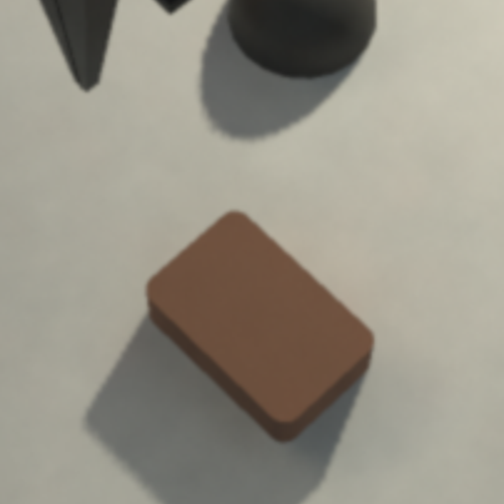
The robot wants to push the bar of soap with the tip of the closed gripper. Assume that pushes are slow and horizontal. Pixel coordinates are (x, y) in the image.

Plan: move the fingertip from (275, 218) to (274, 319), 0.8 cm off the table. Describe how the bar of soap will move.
It slides along with almost no turn.
